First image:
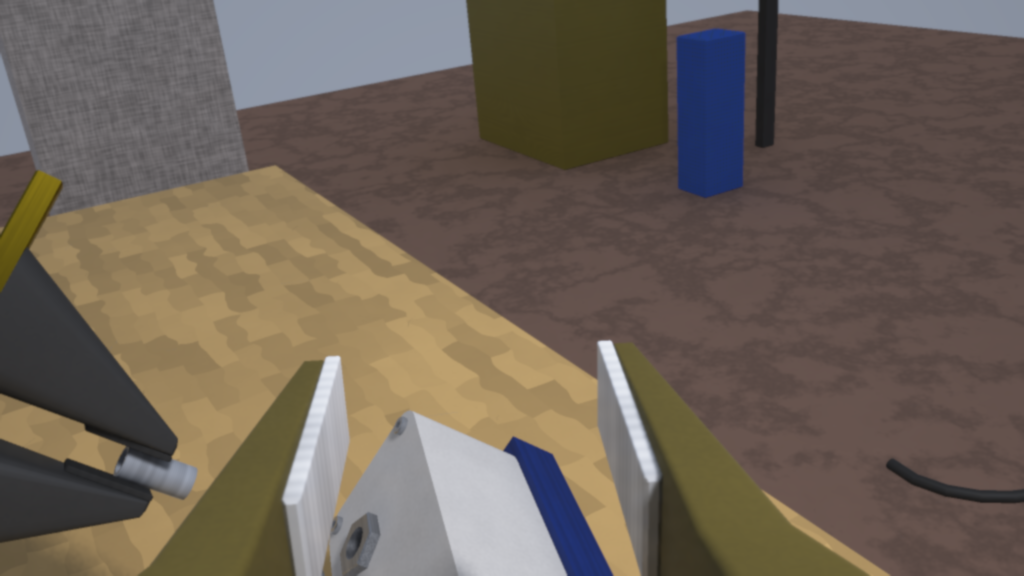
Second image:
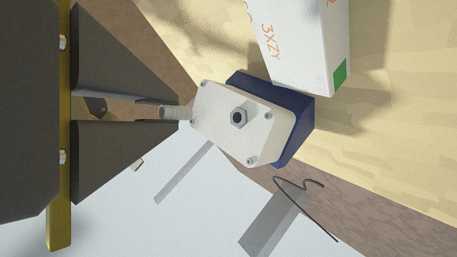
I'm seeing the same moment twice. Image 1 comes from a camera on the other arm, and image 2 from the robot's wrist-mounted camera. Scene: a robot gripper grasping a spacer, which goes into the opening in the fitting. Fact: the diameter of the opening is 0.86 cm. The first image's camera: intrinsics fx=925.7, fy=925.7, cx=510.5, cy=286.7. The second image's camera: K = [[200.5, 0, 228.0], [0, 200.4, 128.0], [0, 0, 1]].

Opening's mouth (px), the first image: [354, 543]
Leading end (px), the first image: [189, 483]
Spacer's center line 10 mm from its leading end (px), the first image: [149, 469]
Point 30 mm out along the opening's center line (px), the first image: [247, 503]
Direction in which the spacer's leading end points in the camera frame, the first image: [0.78, 0.42, 0.46]
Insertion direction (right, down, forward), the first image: [0.81, 0.43, 0.39]
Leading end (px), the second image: [188, 113]
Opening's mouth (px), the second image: [237, 117]
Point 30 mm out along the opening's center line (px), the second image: [207, 115]
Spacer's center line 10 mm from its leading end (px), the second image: [173, 112]
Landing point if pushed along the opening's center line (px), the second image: [237, 117]
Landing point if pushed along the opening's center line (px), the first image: [353, 543]
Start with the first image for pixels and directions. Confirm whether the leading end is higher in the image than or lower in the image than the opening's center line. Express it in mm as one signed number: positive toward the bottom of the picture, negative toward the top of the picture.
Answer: 0.2
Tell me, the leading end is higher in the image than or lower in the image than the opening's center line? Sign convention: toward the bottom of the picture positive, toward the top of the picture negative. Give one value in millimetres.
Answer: 0.2
